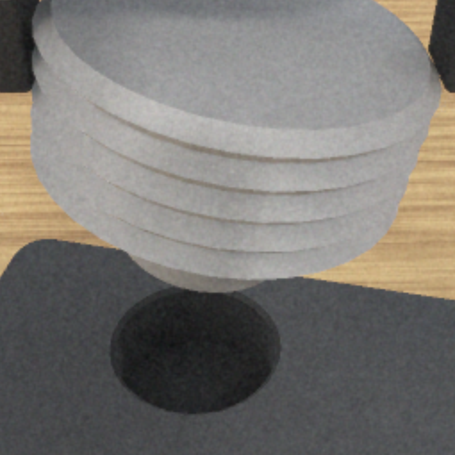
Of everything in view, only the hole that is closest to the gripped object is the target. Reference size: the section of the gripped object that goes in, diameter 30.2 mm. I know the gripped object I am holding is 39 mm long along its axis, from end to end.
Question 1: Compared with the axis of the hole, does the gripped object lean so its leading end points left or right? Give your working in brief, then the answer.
Leading end at [203, 232]
30 mm back along its center line: [233, 78]
If it were straight, that would be at [200, 76]
The difference has a component of 33.6 px right
At about 6.8 px/mm, that's 33.6 / 6.8 = 4.9 mm
Its rear end leans asin(4.9 / 30) = 9° that way, so its leading end points left
Final answer: left
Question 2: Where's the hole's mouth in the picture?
[195, 343]
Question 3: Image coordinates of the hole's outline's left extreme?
[115, 346]
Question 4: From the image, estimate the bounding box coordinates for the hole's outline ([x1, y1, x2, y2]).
[115, 287, 275, 409]
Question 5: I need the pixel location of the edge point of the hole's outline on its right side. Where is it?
[275, 341]
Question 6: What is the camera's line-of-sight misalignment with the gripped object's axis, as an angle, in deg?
50
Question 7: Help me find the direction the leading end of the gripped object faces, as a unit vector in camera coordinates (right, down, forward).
[-0.16, 0.78, 0.61]
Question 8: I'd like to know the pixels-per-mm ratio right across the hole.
5.2
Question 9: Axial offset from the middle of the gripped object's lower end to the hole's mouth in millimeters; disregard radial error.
29.3 mm
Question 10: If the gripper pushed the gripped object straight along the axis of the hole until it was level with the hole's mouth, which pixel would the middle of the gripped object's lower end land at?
[205, 347]
